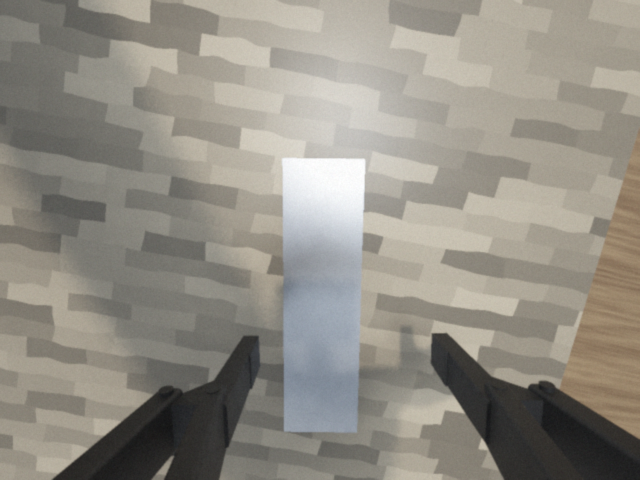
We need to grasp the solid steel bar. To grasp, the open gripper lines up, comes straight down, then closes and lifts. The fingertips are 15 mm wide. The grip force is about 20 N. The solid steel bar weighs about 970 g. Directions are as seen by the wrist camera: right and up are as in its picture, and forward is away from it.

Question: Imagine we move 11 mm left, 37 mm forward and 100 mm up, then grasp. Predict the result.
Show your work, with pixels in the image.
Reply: Open fingertips: (252, 154) and (390, 151)
Their height above the table: 8 mm
Way in: clear.
The fingers overlap it by 8 mm from their tips.
Width at the pads: 44 mm
Once gripped, the pads press on it head-on.
Weight: about 970 g
Center of mass: (321, 299), 82 mm horizontally from the middle of where it's gripped
That's more twist than the pads can resist.
Answer: It swings in the fingers, since they grip too far from its center of mass.
